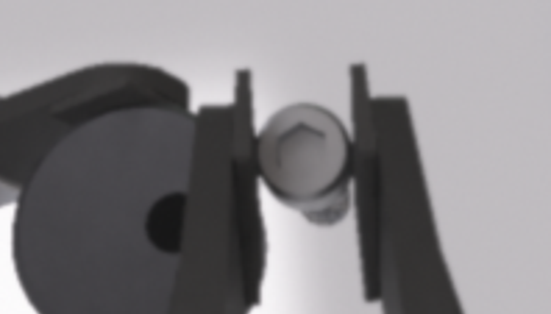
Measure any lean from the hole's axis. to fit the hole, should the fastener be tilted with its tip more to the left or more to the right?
left
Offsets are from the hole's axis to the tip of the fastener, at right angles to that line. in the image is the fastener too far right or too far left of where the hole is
too far right
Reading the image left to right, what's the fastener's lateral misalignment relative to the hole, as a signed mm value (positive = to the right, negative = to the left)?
+21.7 mm
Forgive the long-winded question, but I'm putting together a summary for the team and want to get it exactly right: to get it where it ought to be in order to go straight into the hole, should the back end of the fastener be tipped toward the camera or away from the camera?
Away
